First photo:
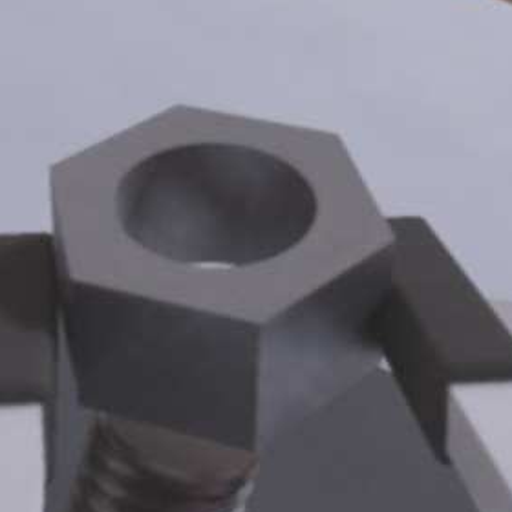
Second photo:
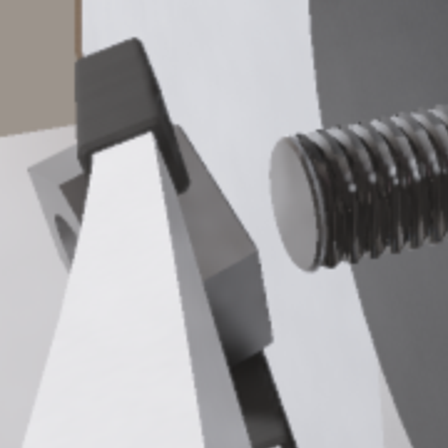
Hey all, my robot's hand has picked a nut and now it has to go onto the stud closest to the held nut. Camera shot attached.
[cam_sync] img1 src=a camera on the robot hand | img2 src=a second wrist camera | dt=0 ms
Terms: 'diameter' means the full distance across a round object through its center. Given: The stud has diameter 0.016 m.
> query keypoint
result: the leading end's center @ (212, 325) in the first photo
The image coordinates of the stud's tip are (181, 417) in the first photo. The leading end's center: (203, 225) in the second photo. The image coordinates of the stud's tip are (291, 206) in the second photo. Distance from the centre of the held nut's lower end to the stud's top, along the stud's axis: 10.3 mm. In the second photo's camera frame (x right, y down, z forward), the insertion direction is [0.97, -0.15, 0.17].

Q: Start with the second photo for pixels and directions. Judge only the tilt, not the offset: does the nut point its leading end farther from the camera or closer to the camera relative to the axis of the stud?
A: farther

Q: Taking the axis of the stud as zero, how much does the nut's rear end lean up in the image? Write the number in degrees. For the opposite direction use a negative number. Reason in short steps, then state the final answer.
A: Leading end at (203, 225)
10 mm back along its center line: (122, 268)
If it were straight, that would be at (112, 242)
The difference has a component of 27.4 px down in the image
At about 9.42 px/mm, that's 27.4 / 9.42 = 2.9 mm
Its rear end leans asin(2.9 / 10) = 17° that way, so its leading end points up in the image
Answer: -17

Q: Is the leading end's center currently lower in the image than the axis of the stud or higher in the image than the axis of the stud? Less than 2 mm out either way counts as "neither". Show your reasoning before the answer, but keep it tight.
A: Leading end at (203, 225), stud at (291, 206)
Gap along the axis ≈ 10.3 mm
Pushed straight on, it lands at (292, 207)
Its miss has a component of 1.1 px down in the image
Scale that way ≈ 9.05 px/mm
Offset = 1.1 / 9.05 = 0.1 mm
Answer: neither
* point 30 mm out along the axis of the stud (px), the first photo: (274, 125)
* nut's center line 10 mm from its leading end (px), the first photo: (214, 235)
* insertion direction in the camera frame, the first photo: [-0.24, 0.90, 0.37]
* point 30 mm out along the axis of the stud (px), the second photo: (22, 257)
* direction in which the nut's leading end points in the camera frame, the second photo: [0.87, -0.42, 0.25]
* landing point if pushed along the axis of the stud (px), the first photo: (182, 419)

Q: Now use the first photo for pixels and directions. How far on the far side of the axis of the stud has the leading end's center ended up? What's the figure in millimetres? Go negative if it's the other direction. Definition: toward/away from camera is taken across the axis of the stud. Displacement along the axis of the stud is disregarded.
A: -0.3
